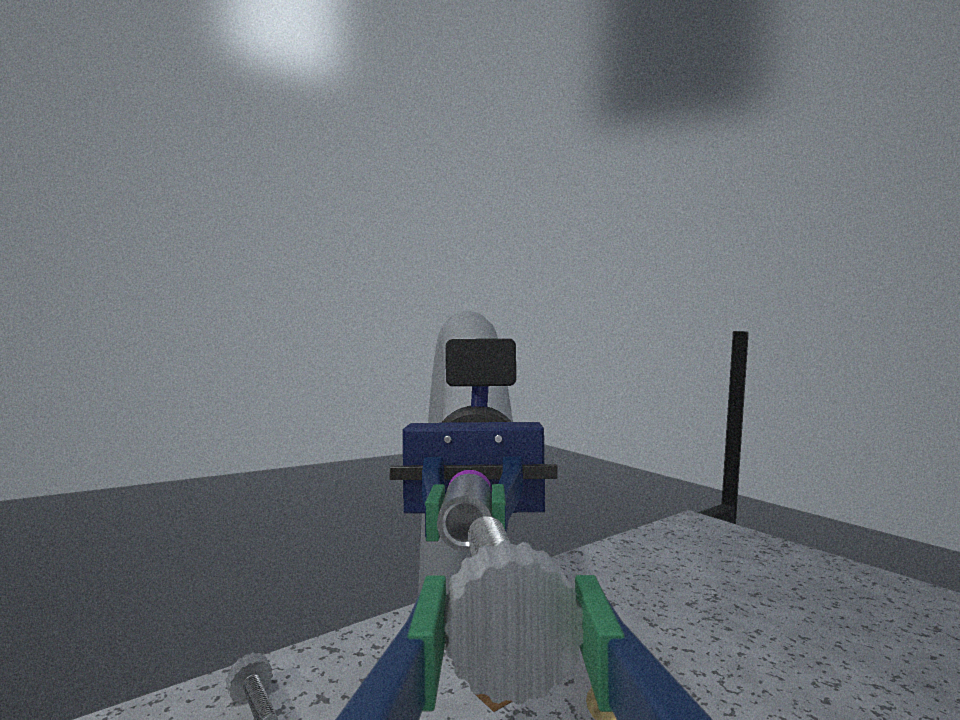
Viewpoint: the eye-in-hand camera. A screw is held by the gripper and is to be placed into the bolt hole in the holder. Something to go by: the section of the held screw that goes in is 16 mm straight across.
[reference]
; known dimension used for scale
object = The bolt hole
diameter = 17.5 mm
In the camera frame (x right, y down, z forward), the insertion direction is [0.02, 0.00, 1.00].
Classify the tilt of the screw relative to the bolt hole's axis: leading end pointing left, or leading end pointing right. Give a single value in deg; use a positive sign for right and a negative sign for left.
-7

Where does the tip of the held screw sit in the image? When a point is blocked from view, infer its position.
(486, 534)

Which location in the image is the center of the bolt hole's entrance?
(464, 523)

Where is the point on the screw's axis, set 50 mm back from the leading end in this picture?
(502, 587)

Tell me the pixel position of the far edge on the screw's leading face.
(484, 551)

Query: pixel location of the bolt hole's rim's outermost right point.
(484, 525)

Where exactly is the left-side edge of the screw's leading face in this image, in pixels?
(469, 533)

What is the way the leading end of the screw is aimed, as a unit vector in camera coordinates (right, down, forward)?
[-0.09, 0.01, 1.00]

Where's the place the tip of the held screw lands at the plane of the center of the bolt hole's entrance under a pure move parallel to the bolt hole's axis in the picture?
(486, 524)
